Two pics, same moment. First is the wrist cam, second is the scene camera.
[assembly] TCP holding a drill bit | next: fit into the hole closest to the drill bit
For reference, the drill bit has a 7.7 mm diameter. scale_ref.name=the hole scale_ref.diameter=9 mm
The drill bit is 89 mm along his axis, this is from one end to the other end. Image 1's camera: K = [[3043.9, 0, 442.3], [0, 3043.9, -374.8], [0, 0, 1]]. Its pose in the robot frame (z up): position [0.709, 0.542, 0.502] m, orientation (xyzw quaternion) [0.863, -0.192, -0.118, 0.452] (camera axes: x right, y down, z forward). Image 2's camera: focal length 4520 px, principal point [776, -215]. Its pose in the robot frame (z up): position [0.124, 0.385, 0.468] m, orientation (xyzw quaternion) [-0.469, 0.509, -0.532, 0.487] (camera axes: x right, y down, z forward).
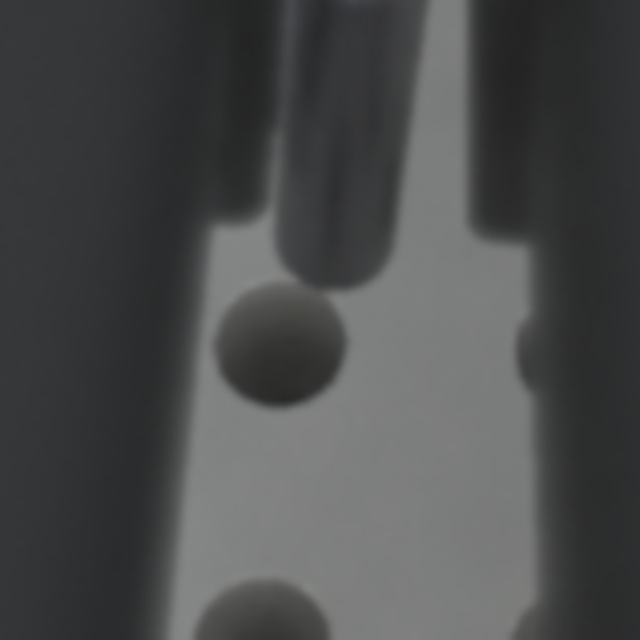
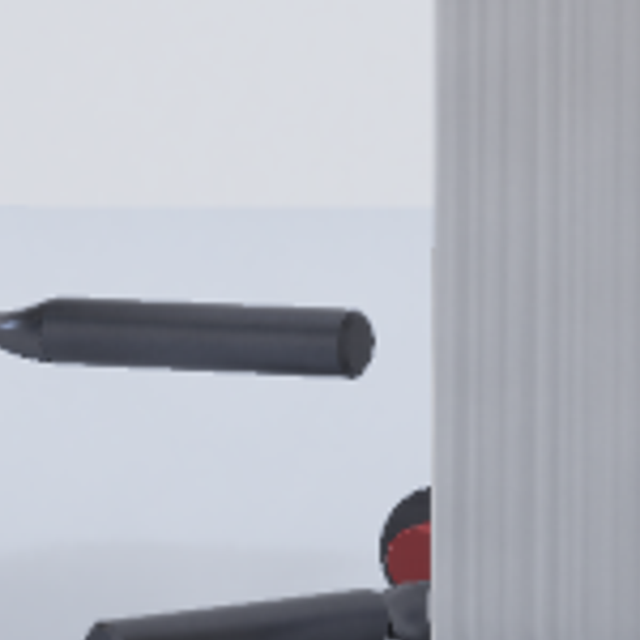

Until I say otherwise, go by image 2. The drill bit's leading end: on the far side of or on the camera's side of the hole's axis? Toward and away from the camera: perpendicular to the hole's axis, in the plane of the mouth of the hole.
Far side

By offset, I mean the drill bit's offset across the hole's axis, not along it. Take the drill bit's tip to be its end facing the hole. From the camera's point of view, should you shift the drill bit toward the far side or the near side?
The near side

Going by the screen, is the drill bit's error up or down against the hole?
The error is up on the screen.

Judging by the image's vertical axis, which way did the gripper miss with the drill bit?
Up

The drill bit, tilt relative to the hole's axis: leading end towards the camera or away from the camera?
Towards

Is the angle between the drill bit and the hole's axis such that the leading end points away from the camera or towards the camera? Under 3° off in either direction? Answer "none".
Towards

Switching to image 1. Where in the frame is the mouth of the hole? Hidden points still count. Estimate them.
[280, 342]

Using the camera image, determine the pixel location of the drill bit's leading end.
[334, 238]

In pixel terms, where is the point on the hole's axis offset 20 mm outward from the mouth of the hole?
[261, 222]

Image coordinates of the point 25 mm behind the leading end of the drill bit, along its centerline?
[351, 59]

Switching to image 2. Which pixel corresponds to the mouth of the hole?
[501, 356]

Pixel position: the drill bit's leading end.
[360, 344]

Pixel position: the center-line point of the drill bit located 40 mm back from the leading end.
[54, 330]

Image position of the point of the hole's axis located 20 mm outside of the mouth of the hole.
[333, 351]

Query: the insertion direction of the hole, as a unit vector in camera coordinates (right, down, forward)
[0.94, -0.01, -0.35]

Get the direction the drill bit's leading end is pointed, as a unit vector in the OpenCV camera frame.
[0.91, -0.01, -0.42]

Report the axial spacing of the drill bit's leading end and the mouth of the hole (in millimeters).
19 mm

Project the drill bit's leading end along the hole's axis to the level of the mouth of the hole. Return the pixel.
[518, 349]

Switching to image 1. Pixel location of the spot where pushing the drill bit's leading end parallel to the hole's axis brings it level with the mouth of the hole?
[346, 350]
